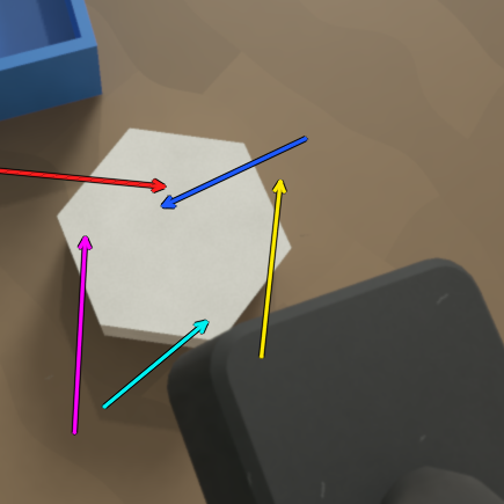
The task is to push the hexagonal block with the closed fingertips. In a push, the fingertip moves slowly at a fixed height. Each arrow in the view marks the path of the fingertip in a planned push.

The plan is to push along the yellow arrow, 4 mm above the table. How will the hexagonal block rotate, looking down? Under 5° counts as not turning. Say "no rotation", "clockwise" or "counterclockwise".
counterclockwise
